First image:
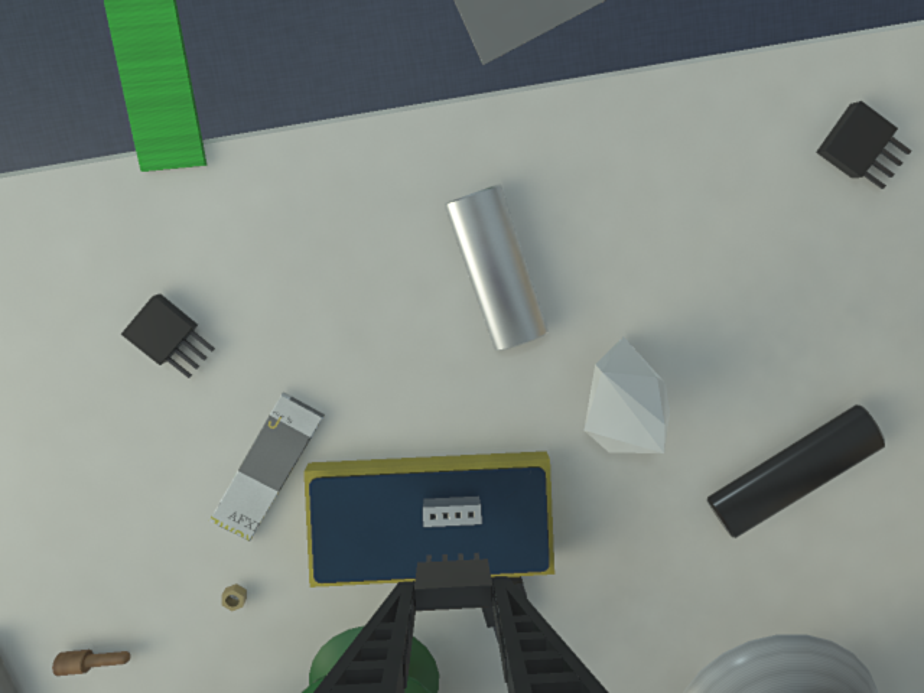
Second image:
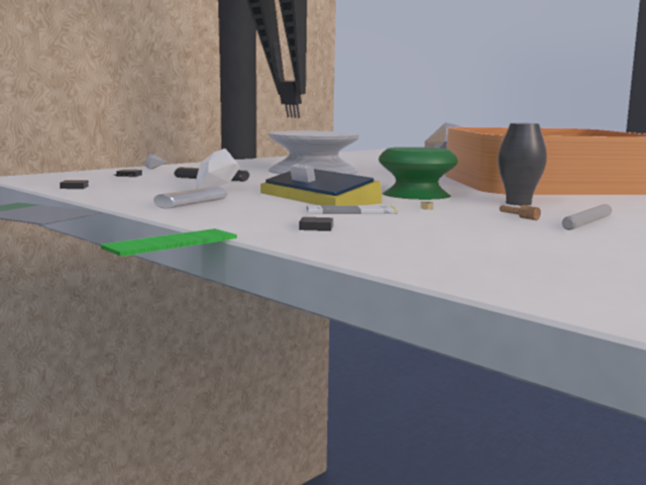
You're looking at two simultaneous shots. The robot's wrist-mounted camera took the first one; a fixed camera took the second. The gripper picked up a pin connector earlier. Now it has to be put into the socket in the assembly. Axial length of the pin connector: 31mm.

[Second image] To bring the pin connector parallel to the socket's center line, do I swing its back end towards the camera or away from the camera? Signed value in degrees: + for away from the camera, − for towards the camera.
0
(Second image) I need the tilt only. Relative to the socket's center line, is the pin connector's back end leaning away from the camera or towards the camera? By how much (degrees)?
0°
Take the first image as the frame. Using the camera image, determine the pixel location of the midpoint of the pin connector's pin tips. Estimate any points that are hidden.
(452,556)
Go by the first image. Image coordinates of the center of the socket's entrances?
(452,515)
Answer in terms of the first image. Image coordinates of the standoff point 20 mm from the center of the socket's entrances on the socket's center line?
(452,533)
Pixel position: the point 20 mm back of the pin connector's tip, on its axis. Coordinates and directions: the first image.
(453,582)
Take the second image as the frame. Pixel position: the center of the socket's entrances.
(301,166)
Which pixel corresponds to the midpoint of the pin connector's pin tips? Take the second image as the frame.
(293,117)
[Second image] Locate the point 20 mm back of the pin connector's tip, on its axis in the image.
(289,93)
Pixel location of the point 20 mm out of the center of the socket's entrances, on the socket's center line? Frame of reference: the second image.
(297,143)
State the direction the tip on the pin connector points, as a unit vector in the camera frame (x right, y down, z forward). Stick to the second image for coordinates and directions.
[0.15, 0.93, 0.32]
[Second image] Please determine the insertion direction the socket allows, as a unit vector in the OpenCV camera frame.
[0.15, 0.93, 0.32]
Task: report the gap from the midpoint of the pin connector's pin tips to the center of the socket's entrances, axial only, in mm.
42.0
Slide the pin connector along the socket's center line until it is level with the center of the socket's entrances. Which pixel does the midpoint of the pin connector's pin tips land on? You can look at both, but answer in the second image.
(301,166)
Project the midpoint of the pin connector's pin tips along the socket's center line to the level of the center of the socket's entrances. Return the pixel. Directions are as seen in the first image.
(452,515)
